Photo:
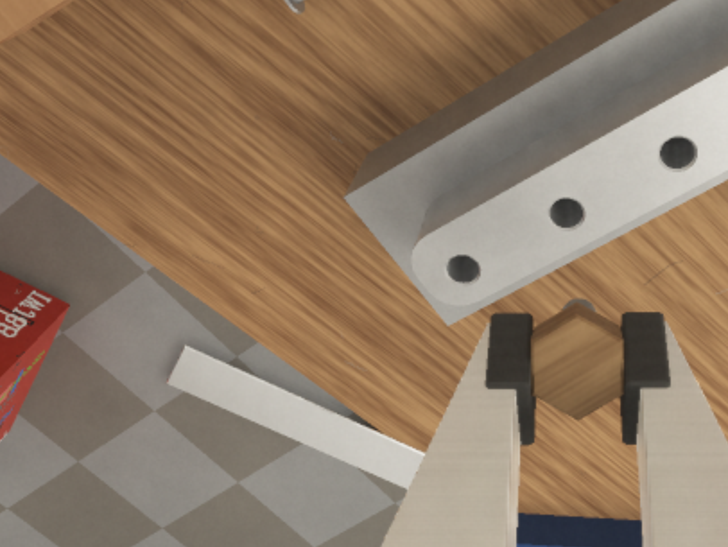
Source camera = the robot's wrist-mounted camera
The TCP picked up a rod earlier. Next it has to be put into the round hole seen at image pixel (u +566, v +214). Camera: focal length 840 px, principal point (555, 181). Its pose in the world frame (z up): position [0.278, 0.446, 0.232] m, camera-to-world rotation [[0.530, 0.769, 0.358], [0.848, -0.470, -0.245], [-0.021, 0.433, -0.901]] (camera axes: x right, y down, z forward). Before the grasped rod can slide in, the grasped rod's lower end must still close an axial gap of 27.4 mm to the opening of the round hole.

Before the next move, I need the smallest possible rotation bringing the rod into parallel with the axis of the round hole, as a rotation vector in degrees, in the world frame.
[13, 22, 0]
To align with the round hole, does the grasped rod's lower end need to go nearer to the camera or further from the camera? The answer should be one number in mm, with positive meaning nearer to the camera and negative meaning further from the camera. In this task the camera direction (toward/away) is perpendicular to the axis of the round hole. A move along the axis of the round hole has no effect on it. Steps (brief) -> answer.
Tip at (578, 316), round hole at (566, 214)
Gap along the axis ≈ 27.4 mm
Pushed straight in, it lands at (578, 252)
Its miss has a component of 38.2 px further from the camera
Scale that way ≈ 3.54 px/mm
Offset = 38.2 / 3.54 = 10.8 mm
Answer: 10.8
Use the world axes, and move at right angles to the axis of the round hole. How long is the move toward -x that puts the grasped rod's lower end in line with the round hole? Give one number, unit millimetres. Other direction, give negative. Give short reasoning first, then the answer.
Move to the right ≈ -3.1 mm, along [0.53, 0.85, 0.00]
Move further from the camera ≈ -10.8 mm, along [0.85, -0.53, 0.00]
x: -3.1 × 0.53 + -10.8 × 0.85 = -10.8 mm
Answer: 10.8
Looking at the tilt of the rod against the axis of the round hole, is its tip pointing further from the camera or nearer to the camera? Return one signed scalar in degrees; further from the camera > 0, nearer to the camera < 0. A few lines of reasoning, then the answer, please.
If it were straight, the rod would be seen about 35° from end-on
It's seen about 9° from end-on
Its tail end leans 35 - 9 = 26° nearer to the camera, so its tip points further from the camera
Answer: 26
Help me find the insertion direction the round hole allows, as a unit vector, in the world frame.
[0.00, 0.00, -1.00]
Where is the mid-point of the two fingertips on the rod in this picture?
(577, 344)
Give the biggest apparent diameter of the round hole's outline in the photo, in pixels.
33
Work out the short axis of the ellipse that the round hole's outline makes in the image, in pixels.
29
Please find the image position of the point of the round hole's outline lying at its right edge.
(582, 214)
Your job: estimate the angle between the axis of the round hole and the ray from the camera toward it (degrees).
28
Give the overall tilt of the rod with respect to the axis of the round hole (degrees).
26
